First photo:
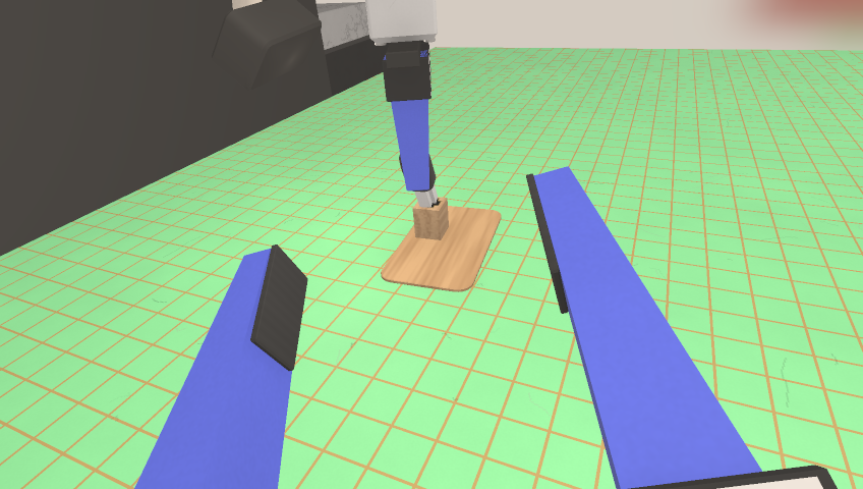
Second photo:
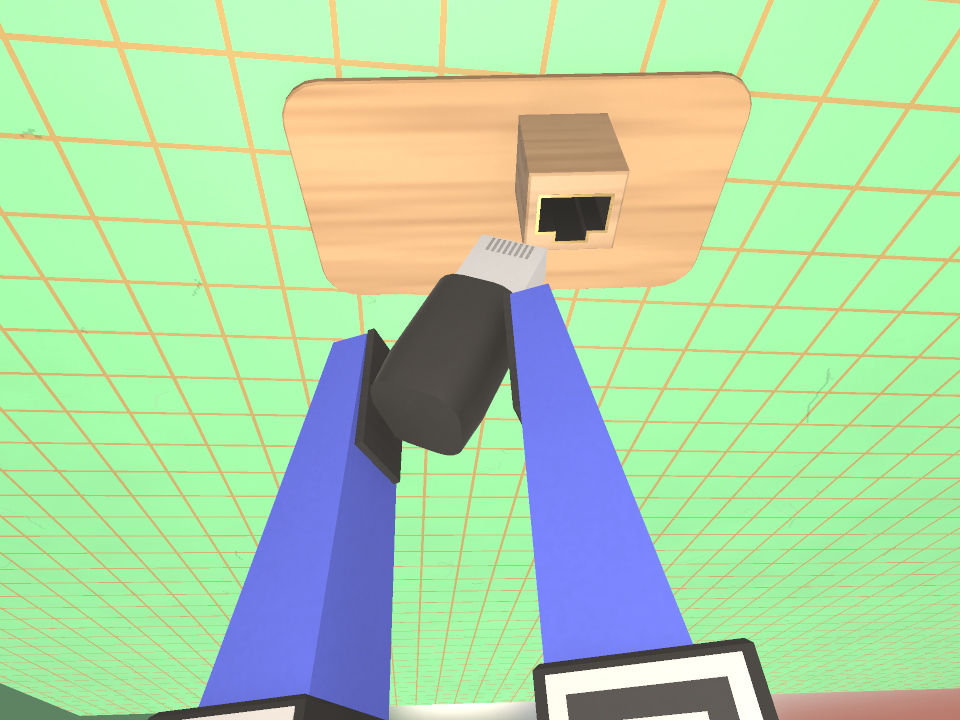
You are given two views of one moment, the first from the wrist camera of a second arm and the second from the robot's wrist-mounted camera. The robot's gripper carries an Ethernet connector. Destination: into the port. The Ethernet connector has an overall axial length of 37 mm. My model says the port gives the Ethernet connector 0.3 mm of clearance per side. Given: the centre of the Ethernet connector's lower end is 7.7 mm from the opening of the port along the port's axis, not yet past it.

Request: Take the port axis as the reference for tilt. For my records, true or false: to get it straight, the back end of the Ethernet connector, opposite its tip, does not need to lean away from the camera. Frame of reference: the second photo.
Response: False

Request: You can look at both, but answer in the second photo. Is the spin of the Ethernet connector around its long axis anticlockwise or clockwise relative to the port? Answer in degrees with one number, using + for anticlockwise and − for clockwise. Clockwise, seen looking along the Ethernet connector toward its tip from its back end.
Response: 2

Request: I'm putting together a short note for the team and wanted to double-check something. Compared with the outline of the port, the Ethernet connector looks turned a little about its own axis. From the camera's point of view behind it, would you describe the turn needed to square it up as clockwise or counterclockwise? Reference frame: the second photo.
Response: Clockwise

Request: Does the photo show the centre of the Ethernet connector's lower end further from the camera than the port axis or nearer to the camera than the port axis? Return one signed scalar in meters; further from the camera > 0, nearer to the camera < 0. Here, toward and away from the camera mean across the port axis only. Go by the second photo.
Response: 0.0002

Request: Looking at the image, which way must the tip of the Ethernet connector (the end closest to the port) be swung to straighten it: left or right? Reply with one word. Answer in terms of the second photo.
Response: left
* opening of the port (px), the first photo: (430, 202)
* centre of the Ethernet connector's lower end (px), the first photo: (427, 199)
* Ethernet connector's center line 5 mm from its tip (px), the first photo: (425, 193)
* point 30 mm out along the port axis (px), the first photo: (426, 154)
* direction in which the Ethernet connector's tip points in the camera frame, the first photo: [0.20, 0.54, 0.82]
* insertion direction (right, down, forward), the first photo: [0.07, 0.84, 0.53]
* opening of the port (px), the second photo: (573, 214)
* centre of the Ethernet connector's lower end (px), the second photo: (514, 256)
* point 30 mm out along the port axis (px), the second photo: (604, 338)
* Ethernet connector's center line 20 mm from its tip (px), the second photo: (468, 333)
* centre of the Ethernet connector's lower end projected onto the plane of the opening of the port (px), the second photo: (511, 228)
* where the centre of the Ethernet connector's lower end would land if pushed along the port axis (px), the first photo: (428, 211)

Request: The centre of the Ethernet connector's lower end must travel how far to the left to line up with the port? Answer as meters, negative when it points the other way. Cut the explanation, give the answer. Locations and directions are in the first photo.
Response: -0.0013

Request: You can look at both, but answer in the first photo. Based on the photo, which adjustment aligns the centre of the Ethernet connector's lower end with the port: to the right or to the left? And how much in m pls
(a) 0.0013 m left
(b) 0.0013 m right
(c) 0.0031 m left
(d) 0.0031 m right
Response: b
